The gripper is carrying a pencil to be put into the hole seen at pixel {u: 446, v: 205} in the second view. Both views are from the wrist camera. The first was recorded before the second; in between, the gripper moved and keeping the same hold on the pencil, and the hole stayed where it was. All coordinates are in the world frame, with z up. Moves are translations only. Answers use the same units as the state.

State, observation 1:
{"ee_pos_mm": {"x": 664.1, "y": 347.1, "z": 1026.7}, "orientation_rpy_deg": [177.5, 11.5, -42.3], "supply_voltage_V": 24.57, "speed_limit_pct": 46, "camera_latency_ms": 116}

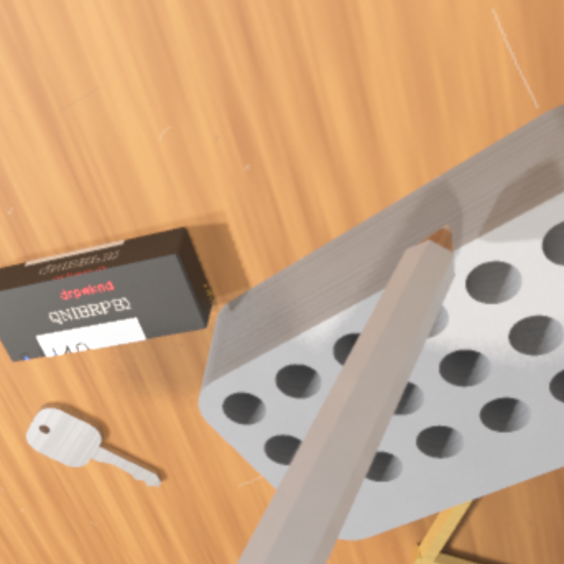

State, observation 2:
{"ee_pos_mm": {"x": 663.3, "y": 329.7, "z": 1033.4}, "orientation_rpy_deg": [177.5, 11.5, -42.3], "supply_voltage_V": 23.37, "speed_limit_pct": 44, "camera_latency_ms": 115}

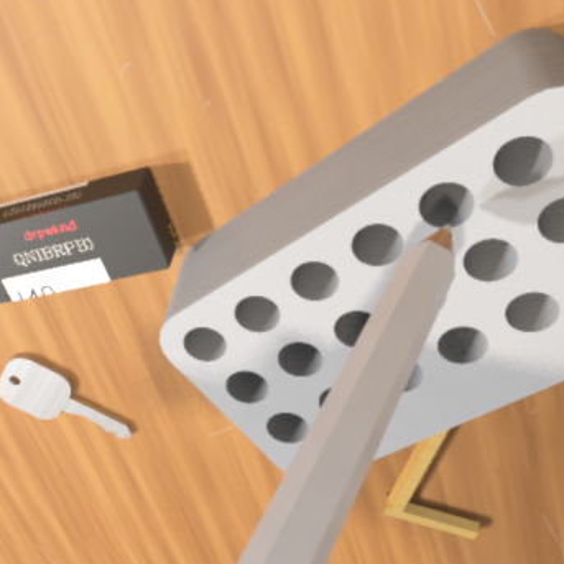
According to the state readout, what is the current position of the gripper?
{"x": 663.3, "y": 329.7, "z": 1033.4}
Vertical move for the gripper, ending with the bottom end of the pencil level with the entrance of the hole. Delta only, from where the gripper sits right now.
{"x": 0.0, "y": 0.0, "z": -6.9}
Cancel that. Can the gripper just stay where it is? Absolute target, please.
{"x": 663.3, "y": 329.7, "z": 1033.4}
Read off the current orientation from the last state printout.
[177.5, 11.5, -42.3]
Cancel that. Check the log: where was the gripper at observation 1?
{"x": 664.1, "y": 347.1, "z": 1026.7}
